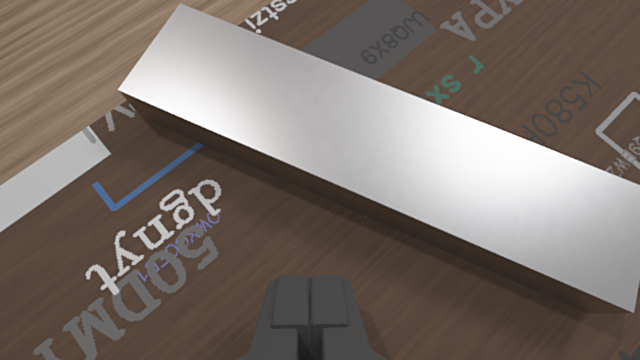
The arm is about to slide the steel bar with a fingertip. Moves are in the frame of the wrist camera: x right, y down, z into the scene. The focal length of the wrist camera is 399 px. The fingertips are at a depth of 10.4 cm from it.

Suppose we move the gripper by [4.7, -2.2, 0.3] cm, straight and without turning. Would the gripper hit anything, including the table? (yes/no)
yes

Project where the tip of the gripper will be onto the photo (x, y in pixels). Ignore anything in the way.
[483, 222]

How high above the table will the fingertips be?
1.9 cm
